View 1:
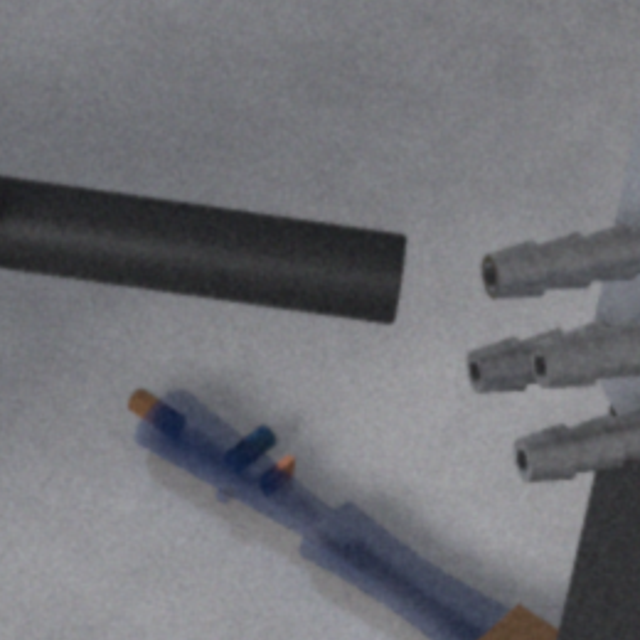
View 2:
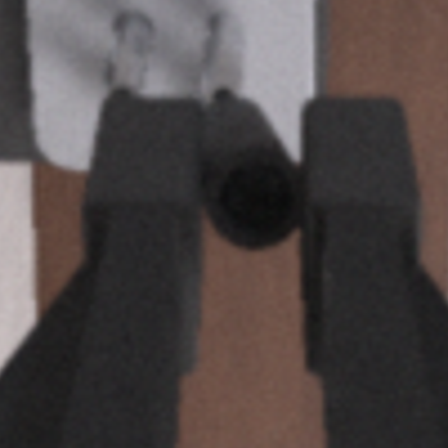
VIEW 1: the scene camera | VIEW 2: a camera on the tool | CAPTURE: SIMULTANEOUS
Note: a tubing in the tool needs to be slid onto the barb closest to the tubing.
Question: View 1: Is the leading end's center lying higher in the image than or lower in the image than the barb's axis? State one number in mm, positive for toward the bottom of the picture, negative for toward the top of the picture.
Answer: -1.2
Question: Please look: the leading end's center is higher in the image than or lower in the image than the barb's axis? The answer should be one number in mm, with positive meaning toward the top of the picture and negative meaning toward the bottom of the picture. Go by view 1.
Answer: 1.2
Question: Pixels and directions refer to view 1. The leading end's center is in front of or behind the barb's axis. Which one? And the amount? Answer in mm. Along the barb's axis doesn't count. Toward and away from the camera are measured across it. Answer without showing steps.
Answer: in front, 0.6 mm
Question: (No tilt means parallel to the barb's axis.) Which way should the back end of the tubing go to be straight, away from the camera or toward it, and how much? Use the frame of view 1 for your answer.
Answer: Toward the camera, 16 degrees.
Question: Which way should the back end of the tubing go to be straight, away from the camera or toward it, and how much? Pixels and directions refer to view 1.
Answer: Toward the camera, 16 degrees.
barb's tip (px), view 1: (490,277)
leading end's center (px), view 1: (400,280)
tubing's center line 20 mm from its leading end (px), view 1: (181,248)
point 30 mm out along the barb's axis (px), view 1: (175,335)
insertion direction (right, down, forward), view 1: [0.94, -0.21, 0.25]
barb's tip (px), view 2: (222,97)
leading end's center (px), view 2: (232,130)
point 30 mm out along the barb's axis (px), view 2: (217,237)
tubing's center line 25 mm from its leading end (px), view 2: (241,156)
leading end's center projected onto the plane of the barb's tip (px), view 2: (233,94)
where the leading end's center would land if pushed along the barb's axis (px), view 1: (490,263)
